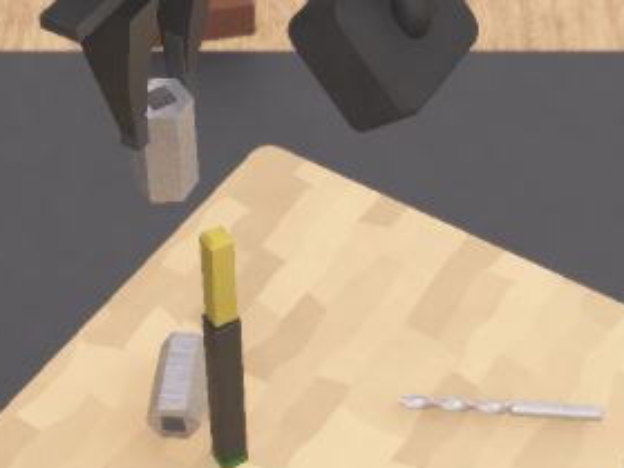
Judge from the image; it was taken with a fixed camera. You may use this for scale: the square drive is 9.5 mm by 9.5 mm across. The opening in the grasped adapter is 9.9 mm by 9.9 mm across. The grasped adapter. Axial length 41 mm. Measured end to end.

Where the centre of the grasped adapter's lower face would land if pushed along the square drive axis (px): (167, 190)
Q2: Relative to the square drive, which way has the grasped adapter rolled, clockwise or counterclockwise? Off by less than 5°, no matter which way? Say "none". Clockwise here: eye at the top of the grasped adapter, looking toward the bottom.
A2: none
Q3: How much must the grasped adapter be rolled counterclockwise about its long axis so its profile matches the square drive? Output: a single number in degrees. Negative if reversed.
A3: -2.3
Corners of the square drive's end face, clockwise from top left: (201, 232), (220, 223), (230, 237), (211, 245)
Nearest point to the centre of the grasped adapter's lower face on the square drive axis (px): (215, 226)
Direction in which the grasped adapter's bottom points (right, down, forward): [-0.02, 0.69, 0.72]
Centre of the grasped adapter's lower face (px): (166, 182)
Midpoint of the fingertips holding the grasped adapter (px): (159, 118)
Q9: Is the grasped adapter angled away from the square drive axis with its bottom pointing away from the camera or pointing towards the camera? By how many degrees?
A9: 0.0°
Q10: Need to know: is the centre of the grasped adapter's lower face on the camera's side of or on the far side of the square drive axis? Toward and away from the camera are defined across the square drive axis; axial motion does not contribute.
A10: Far side
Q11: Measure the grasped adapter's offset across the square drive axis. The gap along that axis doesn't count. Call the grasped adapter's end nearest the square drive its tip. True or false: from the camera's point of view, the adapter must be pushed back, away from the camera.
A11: False
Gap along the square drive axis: 4.2 mm
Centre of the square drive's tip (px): (216, 234)
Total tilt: 0.0°
